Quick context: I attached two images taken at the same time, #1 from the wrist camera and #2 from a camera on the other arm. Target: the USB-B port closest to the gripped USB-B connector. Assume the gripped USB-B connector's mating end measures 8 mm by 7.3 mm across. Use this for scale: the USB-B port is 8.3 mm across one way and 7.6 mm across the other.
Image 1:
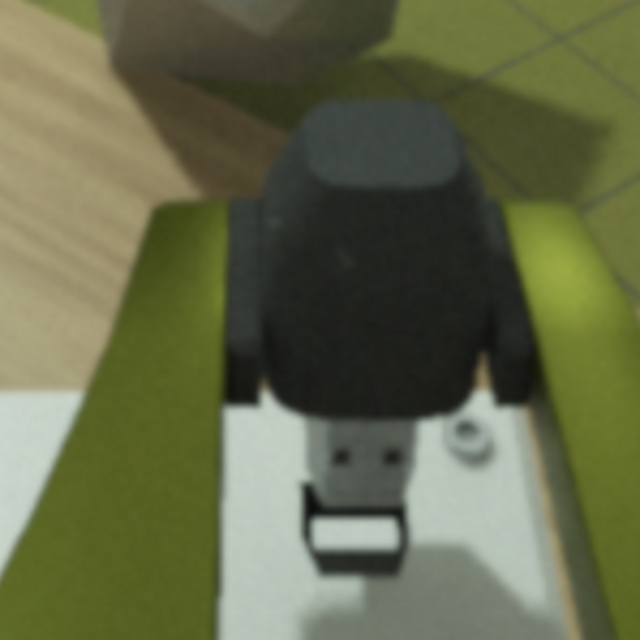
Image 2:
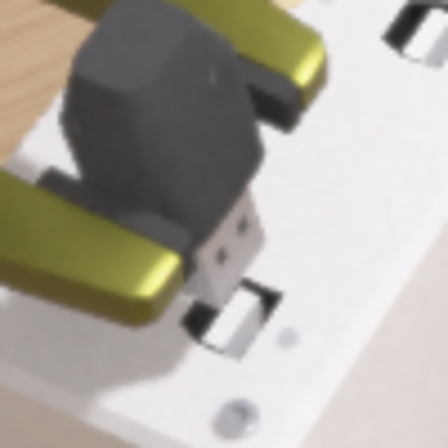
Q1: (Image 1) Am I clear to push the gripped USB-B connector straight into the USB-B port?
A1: Yes. It's lined up and straight, so slide it straight in.
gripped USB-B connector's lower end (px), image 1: (359,460)
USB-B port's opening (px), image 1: (355,528)
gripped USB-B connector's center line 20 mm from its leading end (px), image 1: (372,268)
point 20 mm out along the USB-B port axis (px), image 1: (365,351)
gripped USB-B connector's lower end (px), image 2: (210,263)
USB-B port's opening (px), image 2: (228,313)
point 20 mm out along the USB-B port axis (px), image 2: (184,185)
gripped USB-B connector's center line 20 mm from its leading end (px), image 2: (162,128)
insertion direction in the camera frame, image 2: [0.10, 0.58, 0.81]
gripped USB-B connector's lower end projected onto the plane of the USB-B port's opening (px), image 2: (228,313)
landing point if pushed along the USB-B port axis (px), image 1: (355,529)
